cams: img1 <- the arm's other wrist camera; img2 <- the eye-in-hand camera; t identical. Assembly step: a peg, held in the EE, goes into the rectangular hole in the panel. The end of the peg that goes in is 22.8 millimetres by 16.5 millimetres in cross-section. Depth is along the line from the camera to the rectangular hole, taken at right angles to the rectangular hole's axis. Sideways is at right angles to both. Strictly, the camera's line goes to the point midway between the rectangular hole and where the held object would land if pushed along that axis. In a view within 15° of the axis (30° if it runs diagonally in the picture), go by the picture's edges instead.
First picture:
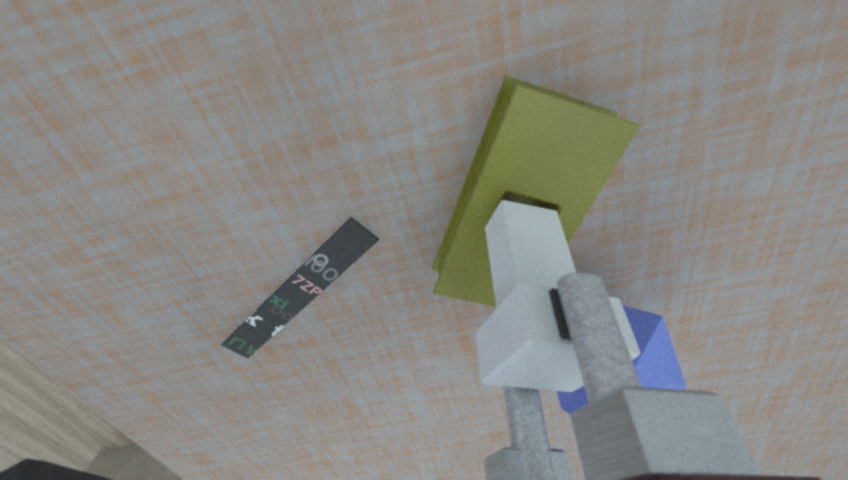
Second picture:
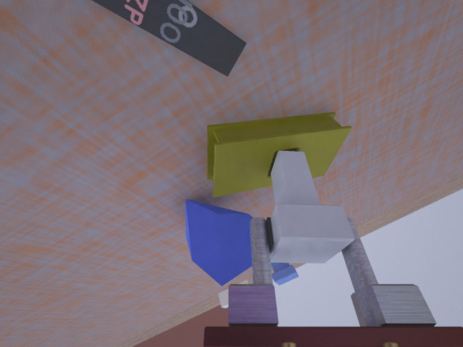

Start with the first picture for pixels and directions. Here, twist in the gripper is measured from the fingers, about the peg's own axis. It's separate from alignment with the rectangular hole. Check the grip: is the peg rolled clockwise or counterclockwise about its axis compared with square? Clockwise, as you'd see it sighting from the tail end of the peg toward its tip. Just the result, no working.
clockwise
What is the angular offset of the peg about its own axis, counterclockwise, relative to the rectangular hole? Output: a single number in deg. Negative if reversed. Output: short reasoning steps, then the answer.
Across its tip, its midline runs from [492, 215] to [546, 225]
Matched to the rectangular hole, that would run from [492, 214] to [546, 225]
So it's rolled about 2° counterclockwise
Answer: 2
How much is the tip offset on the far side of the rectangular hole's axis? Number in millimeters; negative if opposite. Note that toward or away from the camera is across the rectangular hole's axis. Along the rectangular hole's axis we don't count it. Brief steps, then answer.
The first picture: tip at [520, 220], rectangular hole at [524, 218]
The second picture: tip at [286, 163], rectangular hole at [282, 163]
Let g be the gap along the axis, d the offset away from the first picture's camera, and s the offset to the right in the first picture
s ≈ -1.7 mm
In the first picture it looks 0.0 mm out along the axis: 0.55 g + 0.84 d + 0.01 s = 0.0
In the second picture it looks 1.5 mm out along the axis: 0.81 g + 0.09 d + 0.58 s = 1.5
Solving: g = 3.3 mm, d = -2.1 mm
Answer: -2.1
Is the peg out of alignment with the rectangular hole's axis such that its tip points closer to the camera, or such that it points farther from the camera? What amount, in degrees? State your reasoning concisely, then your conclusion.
Tip at [520, 220]
50 mm back along its center line: [548, 344]
If it were straight, that would be at [563, 312]
The difference has a component of 31.2 px farther from the camera
At about 2.42 px/mm, that's 31.2 / 2.42 = 12.9 mm
Its tail end leans asin(12.9 / 50) = 15° that way, so its tip points closer to the camera
Answer: closer, 15 degrees
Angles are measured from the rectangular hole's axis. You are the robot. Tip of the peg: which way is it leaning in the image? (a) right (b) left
a
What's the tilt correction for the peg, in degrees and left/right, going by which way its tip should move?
9° left
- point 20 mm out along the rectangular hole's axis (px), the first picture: [538, 246]
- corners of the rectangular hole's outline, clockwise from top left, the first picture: [505, 192], [560, 207], [541, 242], [488, 228]
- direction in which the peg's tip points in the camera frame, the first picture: [0.00, -0.77, 0.63]
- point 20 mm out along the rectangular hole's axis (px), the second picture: [297, 185]
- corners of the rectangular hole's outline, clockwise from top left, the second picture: [275, 151], [299, 148], [289, 173], [267, 177]
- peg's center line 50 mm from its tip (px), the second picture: [302, 236]
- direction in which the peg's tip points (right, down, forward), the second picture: [0.00, -0.77, 0.63]
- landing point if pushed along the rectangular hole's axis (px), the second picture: [284, 160]
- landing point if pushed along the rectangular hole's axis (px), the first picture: [518, 216]
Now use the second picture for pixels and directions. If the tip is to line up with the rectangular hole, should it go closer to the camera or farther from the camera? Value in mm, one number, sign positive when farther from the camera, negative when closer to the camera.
2.0
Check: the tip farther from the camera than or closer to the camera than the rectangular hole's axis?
closer
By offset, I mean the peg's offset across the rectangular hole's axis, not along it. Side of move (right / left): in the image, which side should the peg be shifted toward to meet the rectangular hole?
Left
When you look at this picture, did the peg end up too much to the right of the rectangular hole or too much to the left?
right
